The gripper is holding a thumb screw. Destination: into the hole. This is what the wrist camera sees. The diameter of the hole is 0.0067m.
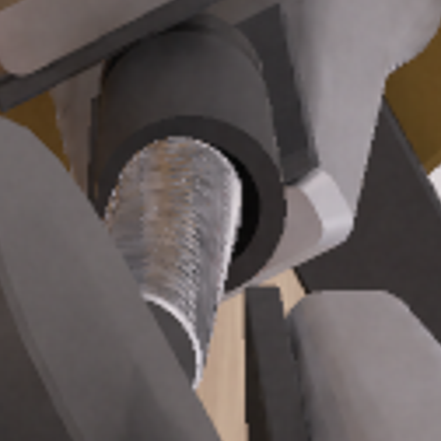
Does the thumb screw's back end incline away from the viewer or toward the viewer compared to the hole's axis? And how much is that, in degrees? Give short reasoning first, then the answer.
If it were straight, the thumb screw would be seen about 17° from end-on
It's seen about 17° from end-on
Its back end leans 17 - 17 = 0°
Answer: 0°
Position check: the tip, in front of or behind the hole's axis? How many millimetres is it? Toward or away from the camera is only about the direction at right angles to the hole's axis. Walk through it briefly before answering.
Tip at [180, 196], hole at [190, 208]
Gap along the axis ≈ 4.6 mm
Pushed straight in, it lands at [178, 168]
Its miss has a component of 39.9 px toward the viewer
Scale that way ≈ 20.08 px/mm
Offset = 39.9 / 20.08 = 2.0 mm
Answer: 2.0 mm in front
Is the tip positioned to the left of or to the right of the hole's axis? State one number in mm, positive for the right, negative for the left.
-0.4
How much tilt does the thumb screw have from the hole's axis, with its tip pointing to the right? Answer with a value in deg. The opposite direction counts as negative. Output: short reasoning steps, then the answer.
Tip at [180, 196]
20 mm back along its center line: [135, 338]
If it were straight, that would be at [188, 341]
The difference has a component of 52.7 px to the left
At about 24.97 px/mm, that's 52.7 / 24.97 = 2.1 mm
Its back end leans asin(2.1 / 20) = 6° that way, so its tip points to the right
Answer: 6
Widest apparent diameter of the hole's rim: 140 px
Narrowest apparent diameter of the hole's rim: 133 px
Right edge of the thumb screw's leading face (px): [242, 195]
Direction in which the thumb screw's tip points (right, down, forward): [0.17, -0.17, 0.97]
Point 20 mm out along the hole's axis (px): [199, 349]
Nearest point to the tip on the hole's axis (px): [192, 236]
